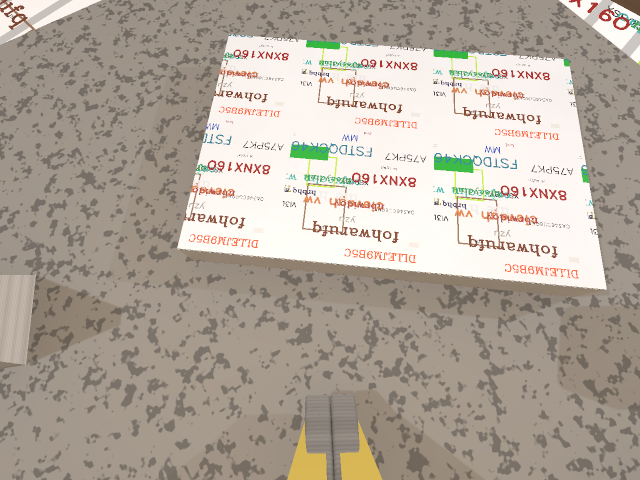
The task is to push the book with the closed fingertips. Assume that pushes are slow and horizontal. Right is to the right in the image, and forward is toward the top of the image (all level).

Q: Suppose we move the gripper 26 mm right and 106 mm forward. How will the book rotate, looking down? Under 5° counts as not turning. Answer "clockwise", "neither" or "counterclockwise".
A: neither

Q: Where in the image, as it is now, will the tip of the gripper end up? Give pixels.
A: [378, 178]

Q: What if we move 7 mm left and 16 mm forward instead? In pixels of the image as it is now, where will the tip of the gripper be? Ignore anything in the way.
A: [314, 367]

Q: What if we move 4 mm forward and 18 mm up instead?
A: [331, 403]
